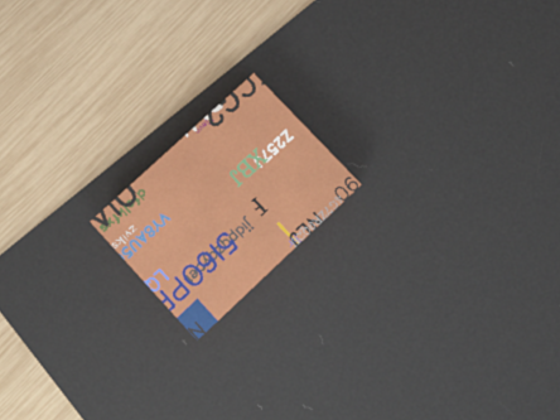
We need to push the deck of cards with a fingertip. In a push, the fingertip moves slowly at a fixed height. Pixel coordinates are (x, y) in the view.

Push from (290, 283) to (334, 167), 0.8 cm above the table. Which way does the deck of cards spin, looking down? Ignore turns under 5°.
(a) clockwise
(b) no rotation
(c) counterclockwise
c
